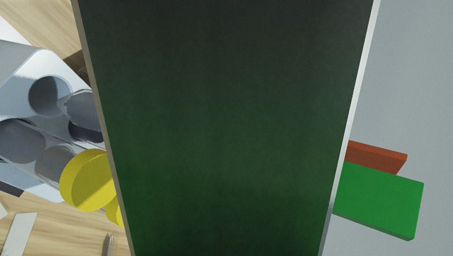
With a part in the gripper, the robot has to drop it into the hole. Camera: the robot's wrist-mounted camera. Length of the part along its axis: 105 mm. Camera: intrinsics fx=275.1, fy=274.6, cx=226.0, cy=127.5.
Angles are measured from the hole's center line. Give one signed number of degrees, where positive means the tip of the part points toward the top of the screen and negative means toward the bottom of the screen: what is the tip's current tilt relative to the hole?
-4

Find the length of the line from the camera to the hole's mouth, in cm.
16.0 cm

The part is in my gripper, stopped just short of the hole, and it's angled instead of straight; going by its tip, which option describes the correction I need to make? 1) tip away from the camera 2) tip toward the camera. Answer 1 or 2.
1

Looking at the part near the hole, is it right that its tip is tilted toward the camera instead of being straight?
Yes

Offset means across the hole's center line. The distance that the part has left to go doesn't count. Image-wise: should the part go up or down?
Up

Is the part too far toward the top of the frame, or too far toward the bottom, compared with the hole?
Too far toward the bottom

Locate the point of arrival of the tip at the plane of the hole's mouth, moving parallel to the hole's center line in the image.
[56, 101]

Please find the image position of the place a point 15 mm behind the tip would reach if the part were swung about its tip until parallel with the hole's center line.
[80, 109]

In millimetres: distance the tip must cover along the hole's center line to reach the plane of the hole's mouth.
4.0 mm

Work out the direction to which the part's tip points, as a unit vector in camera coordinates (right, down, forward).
[-0.91, -0.19, 0.38]

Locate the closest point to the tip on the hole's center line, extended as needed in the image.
[56, 98]

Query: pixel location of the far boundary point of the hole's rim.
[70, 102]

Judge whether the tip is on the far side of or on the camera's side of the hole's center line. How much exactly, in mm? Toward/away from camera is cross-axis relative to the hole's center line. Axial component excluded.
2.7 mm to the far side

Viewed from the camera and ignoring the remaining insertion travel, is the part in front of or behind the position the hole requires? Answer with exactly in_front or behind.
behind

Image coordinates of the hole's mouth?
[52, 96]

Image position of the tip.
[61, 102]
